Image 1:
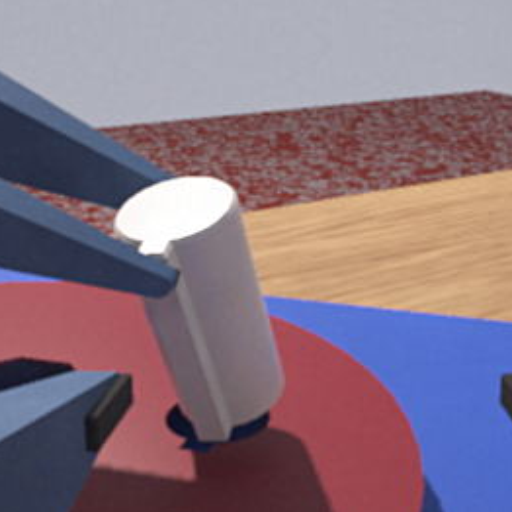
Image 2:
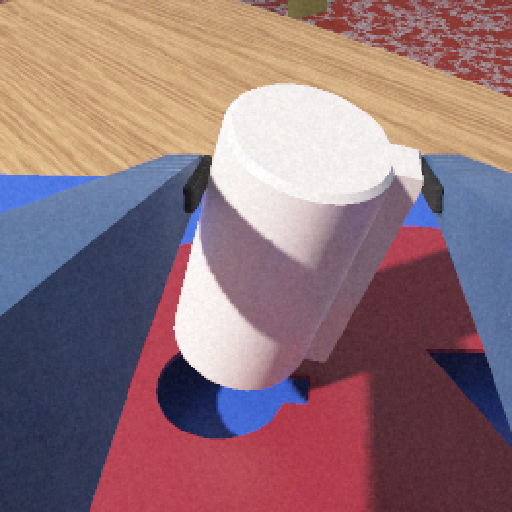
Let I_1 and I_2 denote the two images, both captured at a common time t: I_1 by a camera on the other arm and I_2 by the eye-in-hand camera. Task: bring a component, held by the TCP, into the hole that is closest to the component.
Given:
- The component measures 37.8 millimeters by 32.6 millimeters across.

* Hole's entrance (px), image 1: (217, 416)
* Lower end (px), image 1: (232, 392)
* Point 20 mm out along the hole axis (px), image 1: (215, 359)
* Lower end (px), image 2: (239, 335)
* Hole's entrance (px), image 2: (221, 385)
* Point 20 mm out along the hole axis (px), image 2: (213, 331)
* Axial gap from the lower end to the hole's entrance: 12 mm
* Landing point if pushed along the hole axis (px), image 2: (243, 366)
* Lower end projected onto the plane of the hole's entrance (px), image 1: (233, 426)
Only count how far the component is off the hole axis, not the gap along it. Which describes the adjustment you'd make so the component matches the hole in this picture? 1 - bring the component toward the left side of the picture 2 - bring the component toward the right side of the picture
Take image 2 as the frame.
1
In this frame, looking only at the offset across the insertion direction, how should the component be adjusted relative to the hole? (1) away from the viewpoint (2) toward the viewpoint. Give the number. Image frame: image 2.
2
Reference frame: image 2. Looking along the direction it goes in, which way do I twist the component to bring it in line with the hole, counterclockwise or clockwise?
Twist it 3° clockwise.
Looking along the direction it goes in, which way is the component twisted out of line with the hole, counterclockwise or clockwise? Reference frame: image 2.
It's twisted 3° counterclockwise out of line.
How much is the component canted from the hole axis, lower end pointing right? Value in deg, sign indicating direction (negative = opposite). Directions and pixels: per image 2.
-15
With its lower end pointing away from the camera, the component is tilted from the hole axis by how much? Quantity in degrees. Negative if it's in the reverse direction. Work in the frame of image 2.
11
